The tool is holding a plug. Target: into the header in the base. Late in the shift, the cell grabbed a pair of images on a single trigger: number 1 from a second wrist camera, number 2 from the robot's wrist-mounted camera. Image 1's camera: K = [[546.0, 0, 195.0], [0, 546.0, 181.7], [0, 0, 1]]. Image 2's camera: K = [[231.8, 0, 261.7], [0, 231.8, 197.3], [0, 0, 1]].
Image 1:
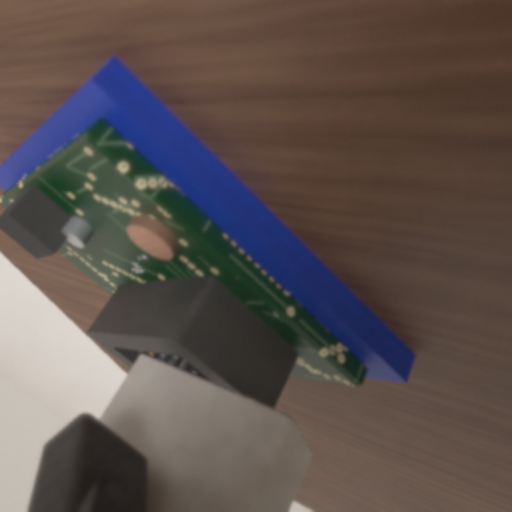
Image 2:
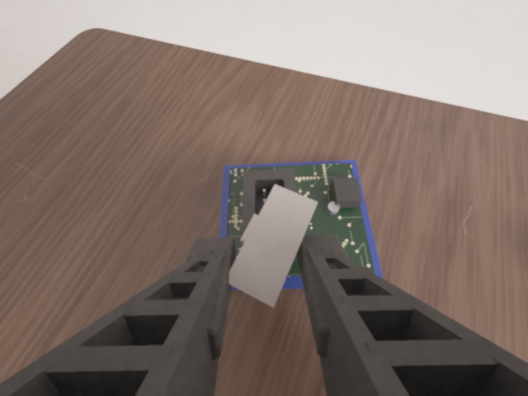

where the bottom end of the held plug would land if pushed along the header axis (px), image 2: (272, 258)
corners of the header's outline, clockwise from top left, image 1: (111, 346), (180, 355), (234, 400), (156, 382)
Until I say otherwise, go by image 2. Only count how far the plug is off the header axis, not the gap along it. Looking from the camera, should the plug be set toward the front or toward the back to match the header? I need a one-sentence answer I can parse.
It should be set toward the back.
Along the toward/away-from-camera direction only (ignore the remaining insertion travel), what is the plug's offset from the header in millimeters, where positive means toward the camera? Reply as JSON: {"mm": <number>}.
{"mm": 17.9}
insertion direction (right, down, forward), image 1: [0.49, -0.72, 0.49]
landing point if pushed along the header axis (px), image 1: (231, 382)
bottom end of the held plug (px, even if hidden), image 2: (272, 257)
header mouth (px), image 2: (270, 208)
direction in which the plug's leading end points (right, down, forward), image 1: [0.50, -0.70, 0.52]
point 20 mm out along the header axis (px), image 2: (269, 181)
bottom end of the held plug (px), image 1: (222, 400)
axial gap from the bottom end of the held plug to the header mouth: 2.6 mm
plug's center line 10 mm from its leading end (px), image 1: (183, 473)
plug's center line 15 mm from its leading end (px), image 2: (273, 247)
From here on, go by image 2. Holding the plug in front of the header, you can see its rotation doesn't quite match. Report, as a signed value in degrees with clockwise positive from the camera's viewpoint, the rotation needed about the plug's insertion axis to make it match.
-27 degrees
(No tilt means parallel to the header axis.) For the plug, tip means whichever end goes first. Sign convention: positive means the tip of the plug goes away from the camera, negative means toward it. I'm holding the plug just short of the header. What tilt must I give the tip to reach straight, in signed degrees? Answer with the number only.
-2
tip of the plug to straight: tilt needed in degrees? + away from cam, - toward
-2°
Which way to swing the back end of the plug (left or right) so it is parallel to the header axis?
left
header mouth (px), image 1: (167, 371)
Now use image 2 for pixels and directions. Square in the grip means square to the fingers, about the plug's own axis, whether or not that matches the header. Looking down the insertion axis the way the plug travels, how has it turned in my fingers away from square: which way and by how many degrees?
Clockwise, 27 degrees
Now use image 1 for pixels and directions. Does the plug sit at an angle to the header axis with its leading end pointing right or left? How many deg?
right, 1 degree
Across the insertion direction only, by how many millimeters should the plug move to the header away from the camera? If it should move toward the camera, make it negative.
+15.5 mm
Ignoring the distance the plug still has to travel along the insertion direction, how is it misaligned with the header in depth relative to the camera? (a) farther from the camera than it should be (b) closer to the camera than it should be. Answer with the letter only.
b
